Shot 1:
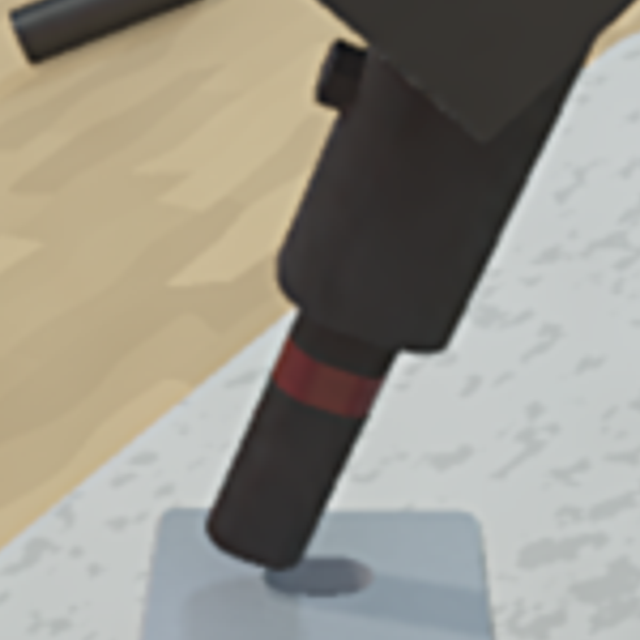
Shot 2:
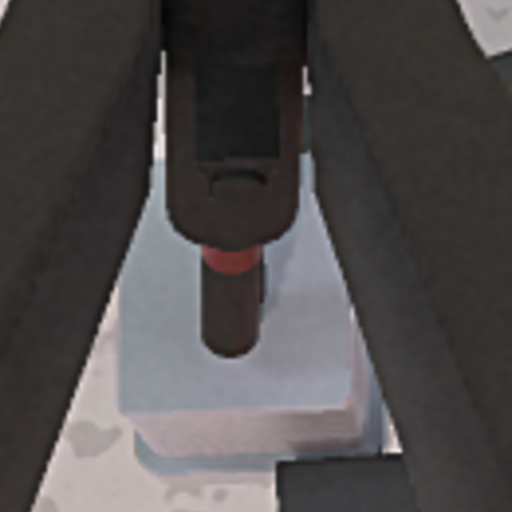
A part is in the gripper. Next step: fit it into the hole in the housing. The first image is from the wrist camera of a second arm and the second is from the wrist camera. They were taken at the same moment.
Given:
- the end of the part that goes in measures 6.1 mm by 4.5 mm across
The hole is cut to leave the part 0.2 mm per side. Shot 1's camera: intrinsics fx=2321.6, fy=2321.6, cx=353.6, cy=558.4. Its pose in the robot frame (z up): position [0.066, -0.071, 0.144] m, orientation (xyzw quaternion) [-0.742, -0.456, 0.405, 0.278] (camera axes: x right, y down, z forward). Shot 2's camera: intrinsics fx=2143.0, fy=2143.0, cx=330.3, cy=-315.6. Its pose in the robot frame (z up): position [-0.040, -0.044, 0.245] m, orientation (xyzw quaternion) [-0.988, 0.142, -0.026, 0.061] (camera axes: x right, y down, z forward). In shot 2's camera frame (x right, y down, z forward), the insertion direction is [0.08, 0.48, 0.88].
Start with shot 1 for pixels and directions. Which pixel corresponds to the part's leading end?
(252, 542)
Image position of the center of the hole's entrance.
(318, 575)
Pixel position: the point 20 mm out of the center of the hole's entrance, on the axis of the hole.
(322, 246)
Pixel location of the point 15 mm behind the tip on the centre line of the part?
(349, 328)
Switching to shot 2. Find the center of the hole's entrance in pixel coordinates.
(233, 280)
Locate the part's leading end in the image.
(230, 324)
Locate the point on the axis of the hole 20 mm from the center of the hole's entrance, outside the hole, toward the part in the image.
(200, 212)
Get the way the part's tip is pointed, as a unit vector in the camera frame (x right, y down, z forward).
[-0.04, 0.76, 0.65]
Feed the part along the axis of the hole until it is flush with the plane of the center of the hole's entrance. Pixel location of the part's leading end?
(233, 330)
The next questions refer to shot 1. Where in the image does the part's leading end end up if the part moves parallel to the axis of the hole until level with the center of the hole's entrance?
(252, 574)
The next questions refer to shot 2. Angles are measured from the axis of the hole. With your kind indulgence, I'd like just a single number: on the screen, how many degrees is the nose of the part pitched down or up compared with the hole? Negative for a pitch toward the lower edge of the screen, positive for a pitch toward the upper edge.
-21°
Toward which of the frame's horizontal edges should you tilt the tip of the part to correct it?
Toward the top edge
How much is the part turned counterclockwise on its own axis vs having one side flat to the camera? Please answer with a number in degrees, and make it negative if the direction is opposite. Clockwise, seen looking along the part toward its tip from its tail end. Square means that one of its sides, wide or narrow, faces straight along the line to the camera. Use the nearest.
+1
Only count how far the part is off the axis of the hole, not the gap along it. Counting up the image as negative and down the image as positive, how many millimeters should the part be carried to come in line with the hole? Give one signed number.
-3.8 mm
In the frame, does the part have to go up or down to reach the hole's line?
It has to go up in the frame.
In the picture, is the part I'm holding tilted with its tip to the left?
Yes
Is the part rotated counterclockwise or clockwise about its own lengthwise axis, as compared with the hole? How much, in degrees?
1 degree counterclockwise
